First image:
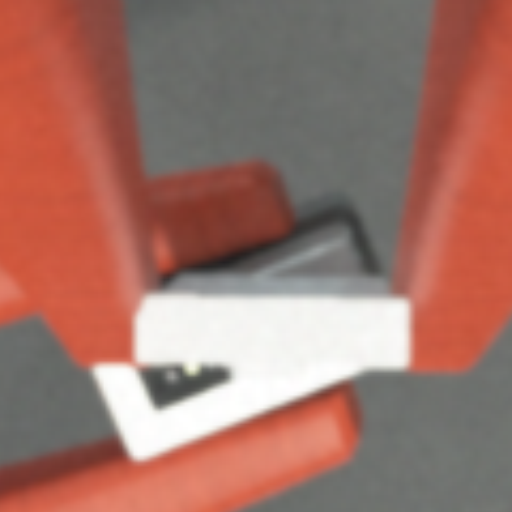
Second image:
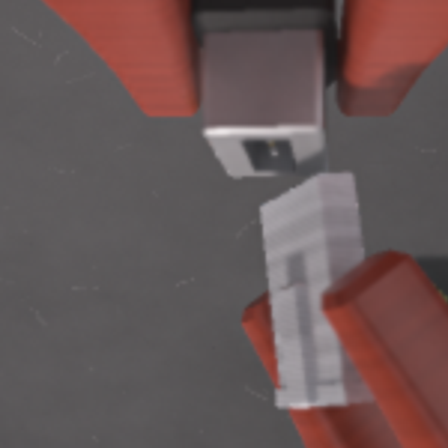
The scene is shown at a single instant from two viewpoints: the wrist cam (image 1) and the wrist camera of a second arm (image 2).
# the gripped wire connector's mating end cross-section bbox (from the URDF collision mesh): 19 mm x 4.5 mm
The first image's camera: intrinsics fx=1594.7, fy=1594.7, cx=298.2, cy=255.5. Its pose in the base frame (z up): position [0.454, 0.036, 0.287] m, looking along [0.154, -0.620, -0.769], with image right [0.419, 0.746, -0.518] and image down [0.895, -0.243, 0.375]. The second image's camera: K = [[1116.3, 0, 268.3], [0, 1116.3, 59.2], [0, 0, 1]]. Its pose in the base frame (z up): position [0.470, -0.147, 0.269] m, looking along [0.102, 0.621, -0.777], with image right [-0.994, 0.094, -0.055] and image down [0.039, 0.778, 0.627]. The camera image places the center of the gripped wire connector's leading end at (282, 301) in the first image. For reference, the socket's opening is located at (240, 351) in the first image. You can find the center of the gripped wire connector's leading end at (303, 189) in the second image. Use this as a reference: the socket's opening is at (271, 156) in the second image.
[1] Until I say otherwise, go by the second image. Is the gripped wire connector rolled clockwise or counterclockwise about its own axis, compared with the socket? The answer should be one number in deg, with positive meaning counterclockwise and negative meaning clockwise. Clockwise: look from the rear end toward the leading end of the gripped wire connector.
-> -23
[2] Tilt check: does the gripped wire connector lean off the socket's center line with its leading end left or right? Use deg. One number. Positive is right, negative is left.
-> -6
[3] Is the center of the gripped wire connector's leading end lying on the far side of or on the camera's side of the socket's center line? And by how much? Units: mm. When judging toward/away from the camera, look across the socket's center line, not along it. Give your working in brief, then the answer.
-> The second image: leading end at (303, 189), socket at (271, 156)
The first image: leading end at (282, 301), socket at (240, 351)
Let g be the gap along the axis, d the offset away from the second image's camera, and s the offset to the right in the second image
s ≈ 3.6 mm
In the second image it looks 3.8 mm out along the axis: 0.98 g + 0.18 d = 3.8
In the first image it looks 3.4 mm across the axis (right is positive): 0.91 d - 0.42 s = 3.4
Solving: g = 2.9 mm, d = 5.4 mm
=> Far side, 5.4 mm
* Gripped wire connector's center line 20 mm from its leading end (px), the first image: (273, 326)
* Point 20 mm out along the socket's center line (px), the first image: (235, 406)
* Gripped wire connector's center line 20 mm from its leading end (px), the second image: (326, 369)
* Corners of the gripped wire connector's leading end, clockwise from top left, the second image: (259, 205), (316, 173), (354, 171), (293, 203)
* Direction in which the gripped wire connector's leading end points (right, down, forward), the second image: [-0.11, -0.95, 0.28]
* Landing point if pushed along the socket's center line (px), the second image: (303, 164)
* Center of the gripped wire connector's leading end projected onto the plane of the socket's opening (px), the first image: (282, 295)
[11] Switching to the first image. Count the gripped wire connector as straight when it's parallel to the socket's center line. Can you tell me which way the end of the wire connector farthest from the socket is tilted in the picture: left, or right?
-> Left
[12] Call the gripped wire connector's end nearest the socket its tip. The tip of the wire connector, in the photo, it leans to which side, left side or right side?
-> right
